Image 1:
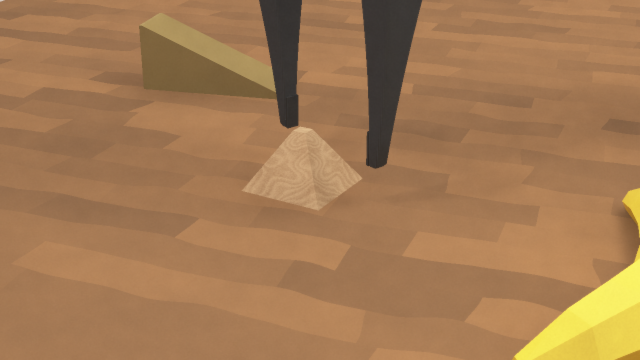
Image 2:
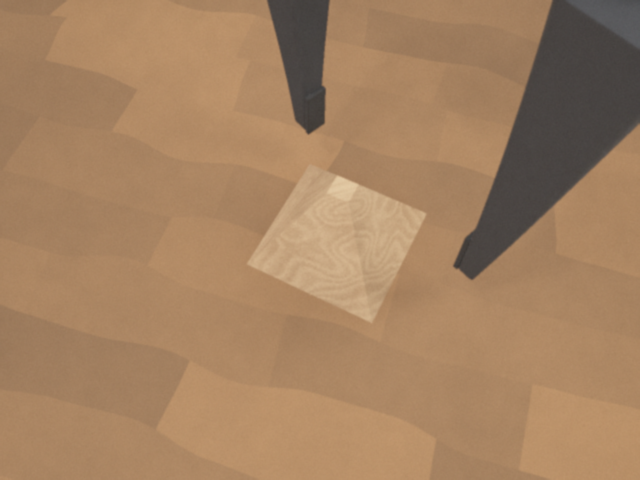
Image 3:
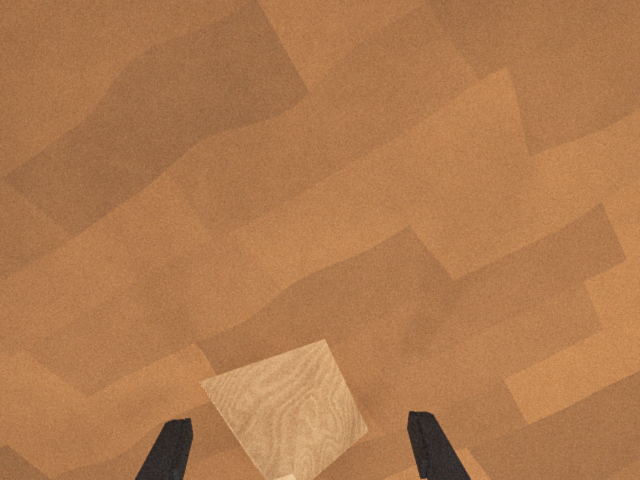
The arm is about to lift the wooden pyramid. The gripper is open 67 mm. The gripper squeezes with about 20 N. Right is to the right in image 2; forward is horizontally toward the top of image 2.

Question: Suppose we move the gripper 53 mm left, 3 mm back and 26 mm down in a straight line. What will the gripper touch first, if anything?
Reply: The wooden pyramid
